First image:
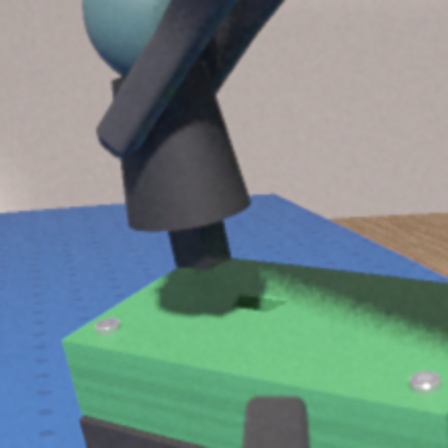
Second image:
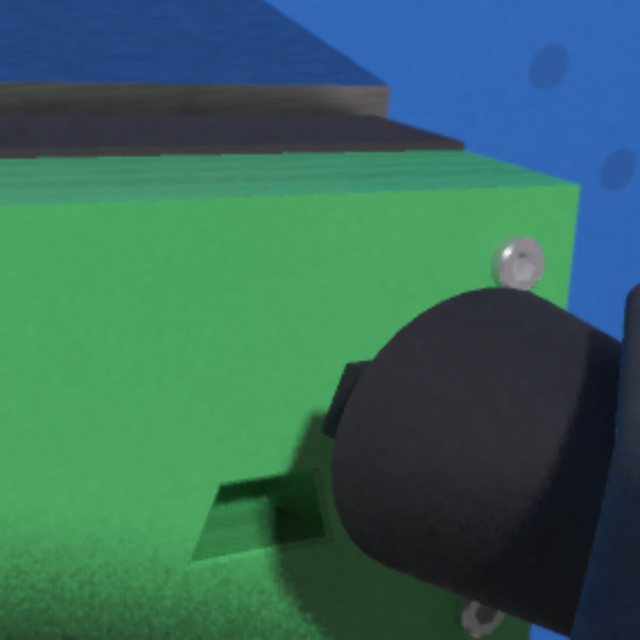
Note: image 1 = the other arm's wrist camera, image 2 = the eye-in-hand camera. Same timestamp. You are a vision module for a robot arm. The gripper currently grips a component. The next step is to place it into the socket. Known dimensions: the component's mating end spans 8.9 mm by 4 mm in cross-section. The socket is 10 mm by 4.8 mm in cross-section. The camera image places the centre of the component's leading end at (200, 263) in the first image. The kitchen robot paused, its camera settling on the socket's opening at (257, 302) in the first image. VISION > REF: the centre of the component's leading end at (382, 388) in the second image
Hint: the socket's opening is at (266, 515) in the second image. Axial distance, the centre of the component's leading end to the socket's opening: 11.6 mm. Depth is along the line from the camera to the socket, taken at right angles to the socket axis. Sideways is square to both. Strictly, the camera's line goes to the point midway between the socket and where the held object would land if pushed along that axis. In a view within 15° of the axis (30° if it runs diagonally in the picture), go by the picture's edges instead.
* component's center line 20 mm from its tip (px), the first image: (170, 131)
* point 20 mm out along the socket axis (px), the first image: (237, 183)
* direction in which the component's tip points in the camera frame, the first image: [0.19, 0.91, 0.38]
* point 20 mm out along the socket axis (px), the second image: (448, 629)
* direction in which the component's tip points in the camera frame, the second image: [-0.73, -0.19, 0.65]
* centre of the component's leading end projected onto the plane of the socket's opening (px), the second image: (280, 338)
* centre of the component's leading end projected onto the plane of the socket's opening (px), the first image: (213, 334)

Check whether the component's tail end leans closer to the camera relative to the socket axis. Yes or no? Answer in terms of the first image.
no

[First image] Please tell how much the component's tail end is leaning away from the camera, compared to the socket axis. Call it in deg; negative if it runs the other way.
4.1

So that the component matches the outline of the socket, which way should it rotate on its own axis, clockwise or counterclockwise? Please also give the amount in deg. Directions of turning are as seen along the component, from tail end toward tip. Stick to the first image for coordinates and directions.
0.7° counterclockwise

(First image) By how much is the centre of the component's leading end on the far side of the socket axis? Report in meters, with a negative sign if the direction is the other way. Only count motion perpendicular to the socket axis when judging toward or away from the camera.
-0.0092

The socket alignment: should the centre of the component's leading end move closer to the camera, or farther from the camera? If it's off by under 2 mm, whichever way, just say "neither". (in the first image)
farther
